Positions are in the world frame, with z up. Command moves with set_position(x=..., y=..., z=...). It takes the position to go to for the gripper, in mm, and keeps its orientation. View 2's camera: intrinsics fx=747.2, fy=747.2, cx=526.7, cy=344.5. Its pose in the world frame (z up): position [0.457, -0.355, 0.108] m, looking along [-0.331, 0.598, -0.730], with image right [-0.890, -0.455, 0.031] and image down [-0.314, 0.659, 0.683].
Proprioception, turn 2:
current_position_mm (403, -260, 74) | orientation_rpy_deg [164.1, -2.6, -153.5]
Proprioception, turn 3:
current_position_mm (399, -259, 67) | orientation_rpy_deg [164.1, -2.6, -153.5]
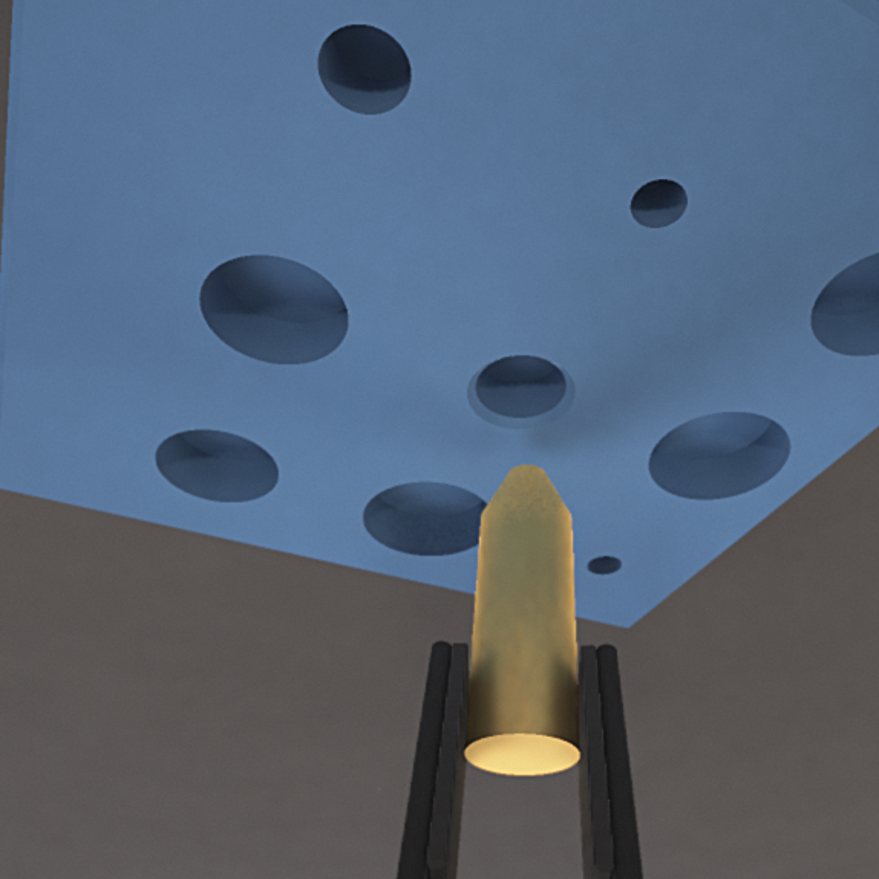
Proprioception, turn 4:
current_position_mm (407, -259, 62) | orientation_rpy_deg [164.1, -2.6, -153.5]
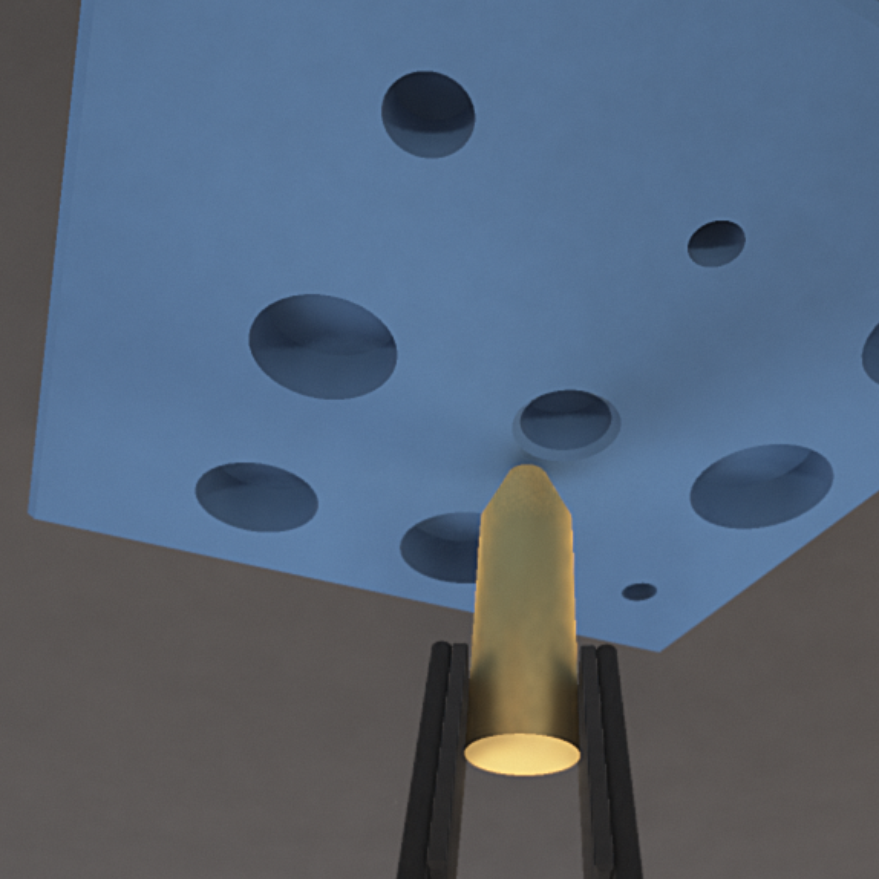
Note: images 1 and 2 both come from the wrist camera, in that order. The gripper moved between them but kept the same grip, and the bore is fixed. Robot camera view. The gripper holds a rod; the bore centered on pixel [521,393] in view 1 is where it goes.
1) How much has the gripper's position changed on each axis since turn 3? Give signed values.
(8, 0, -5)
